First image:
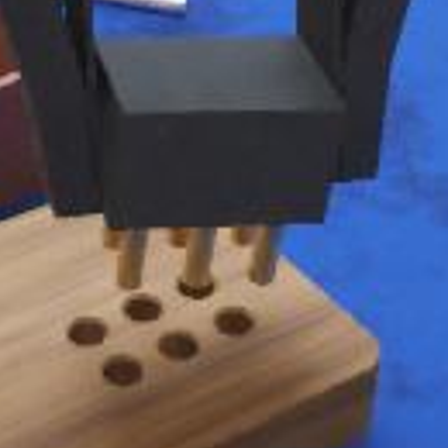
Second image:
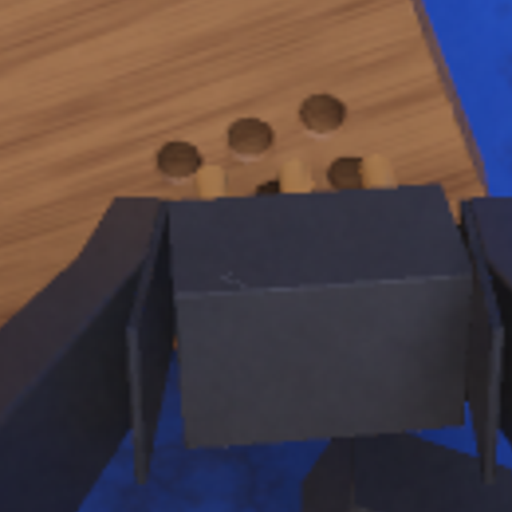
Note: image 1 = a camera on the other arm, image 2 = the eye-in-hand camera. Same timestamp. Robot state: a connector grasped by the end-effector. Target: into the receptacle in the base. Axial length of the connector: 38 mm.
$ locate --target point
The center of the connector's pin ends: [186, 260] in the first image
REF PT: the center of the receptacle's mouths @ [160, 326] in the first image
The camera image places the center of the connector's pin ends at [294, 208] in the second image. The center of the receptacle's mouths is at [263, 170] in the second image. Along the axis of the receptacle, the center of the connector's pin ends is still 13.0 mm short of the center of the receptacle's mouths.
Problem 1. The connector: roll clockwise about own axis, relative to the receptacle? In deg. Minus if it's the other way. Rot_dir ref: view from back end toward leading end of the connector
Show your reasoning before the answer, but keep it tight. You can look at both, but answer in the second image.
Across its leading end, its midline runs from [202, 214] to [385, 202]
Matched to the receptacle, that would run from [209, 241] to [380, 175]
So it's rolled about 21° clockwise
Final answer: +21
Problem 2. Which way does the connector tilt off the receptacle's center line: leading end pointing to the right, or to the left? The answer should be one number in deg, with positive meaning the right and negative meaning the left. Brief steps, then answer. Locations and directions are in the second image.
Leading end at [294, 208]
30 mm back along its center line: [318, 330]
If it were straight, that would be at [291, 339]
The difference has a component of 26.7 px to the right
At about 7.66 px/mm, that's 26.7 / 7.66 = 3.5 mm
Its back end leans asin(3.5 / 30) = 7° that way, so its leading end points to the left
Final answer: -7
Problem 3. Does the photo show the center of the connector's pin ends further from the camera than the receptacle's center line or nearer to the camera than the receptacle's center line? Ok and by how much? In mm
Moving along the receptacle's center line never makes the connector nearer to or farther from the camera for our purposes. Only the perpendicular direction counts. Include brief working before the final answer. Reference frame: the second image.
The second image: leading end at [294, 208], receptacle at [263, 170]
The first image: leading end at [186, 260], receptacle at [160, 326]
Let g be the gap along the axis, d the offset away from the second image's camera, and s the offset to the right in the second image
s ≈ 4.8 mm
In the second image it looks 5.4 mm out along the axis: 0.55 g + 0.83 d - 0.02 s = 5.4
In the first image it looks 11.7 mm out along the axis: 0.75 g - 0.65 d + 0.13 s = 11.7
Solving: g = 13.0 mm, d = -2.0 mm
Final answer: 2.0 mm nearer
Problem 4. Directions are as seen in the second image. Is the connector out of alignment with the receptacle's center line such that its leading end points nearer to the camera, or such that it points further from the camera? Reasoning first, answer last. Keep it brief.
If it were straight, the connector would be seen about 35° from end-on
It's seen about 33° from end-on
Its back end leans 35 - 33 = 2° nearer to the camera, so its leading end points further from the camera
Final answer: Further
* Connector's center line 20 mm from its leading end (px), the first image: [202, 164]
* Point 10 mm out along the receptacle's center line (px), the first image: [161, 283]
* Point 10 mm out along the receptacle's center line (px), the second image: [261, 207]
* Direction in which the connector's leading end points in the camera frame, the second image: [-0.12, -0.43, 0.90]
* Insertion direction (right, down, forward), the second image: [0.00, -0.47, 0.88]
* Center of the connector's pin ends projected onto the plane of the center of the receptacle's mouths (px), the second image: [295, 160]
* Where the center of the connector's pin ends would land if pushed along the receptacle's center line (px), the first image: [184, 315]
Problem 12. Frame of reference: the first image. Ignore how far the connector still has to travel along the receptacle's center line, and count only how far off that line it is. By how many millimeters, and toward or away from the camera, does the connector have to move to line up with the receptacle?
3.0 mm toward the camera.
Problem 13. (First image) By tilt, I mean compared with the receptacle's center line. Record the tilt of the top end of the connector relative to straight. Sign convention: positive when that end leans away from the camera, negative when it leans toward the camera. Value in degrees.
4°
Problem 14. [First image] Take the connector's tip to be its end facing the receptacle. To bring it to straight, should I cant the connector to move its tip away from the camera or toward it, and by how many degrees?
Tip away from the camera, 4°
